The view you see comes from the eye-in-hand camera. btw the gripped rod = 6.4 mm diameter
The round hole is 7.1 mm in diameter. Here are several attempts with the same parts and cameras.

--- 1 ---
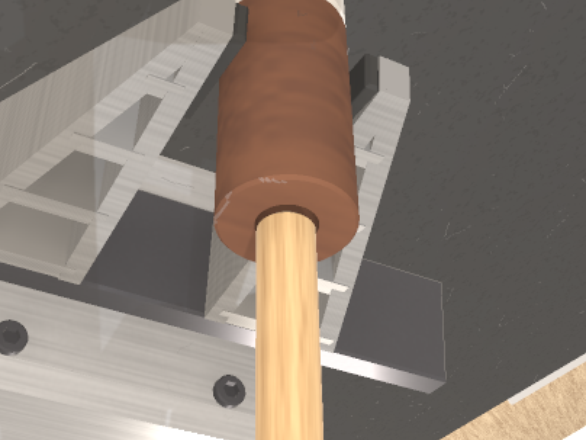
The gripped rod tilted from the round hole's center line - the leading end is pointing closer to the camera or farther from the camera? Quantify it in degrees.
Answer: 0°
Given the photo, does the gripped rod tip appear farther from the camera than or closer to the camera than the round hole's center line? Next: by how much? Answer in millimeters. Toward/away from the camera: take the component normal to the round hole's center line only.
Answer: 0.1 mm closer
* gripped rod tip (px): (285, 225)

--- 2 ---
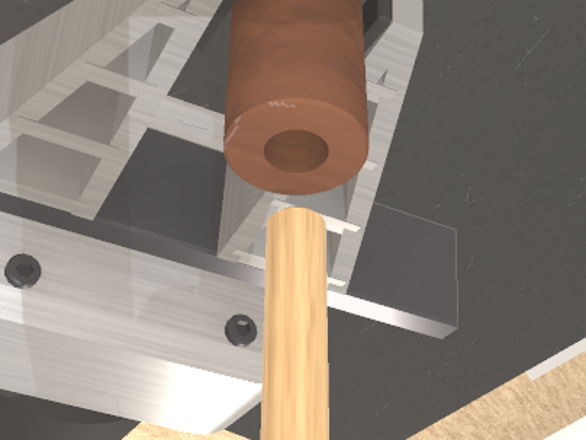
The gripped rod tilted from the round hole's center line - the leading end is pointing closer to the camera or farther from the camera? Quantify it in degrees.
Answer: 0°
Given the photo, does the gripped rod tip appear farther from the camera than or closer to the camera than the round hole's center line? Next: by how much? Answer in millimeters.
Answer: 4.3 mm farther
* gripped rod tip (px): (296, 220)

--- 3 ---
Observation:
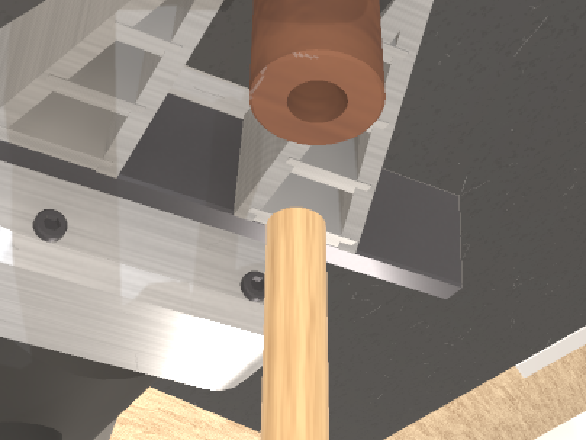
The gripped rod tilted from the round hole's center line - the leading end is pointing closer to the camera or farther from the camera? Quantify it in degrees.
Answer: 0°
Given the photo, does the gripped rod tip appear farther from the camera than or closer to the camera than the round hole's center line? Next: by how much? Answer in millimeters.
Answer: 1.9 mm farther
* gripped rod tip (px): (296, 220)

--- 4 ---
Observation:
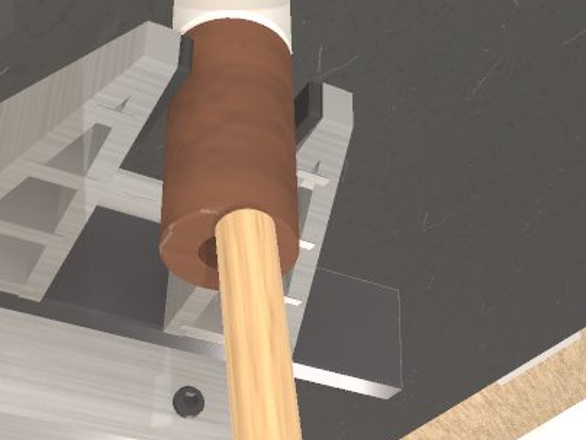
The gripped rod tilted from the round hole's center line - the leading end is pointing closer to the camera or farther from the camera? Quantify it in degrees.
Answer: 0°
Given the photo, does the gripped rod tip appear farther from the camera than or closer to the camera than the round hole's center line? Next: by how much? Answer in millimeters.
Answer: 6.5 mm closer
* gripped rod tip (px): (244, 223)

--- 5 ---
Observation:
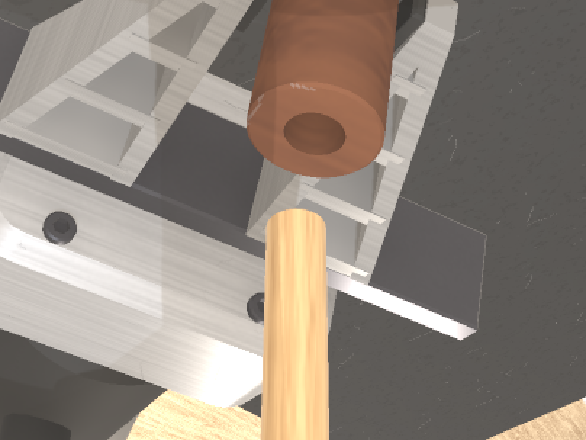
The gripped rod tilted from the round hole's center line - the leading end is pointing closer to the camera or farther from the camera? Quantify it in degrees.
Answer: 1° farther
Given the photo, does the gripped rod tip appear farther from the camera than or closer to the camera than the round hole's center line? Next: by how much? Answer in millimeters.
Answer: 1.8 mm farther
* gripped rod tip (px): (296, 222)

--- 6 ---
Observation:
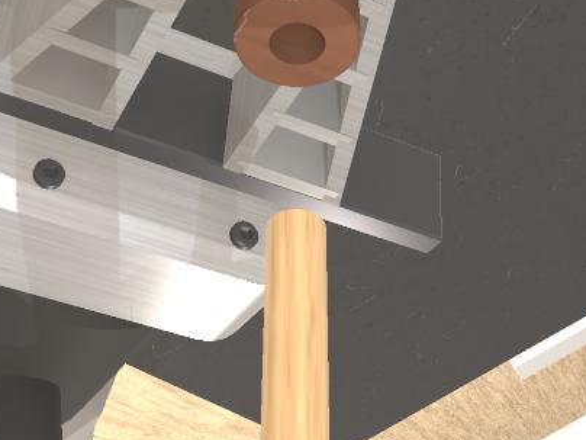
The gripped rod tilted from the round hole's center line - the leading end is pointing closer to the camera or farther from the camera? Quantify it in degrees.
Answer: 0°
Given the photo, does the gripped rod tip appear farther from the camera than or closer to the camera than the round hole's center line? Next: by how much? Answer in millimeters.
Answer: 0.0 mm
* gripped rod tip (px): (296, 222)
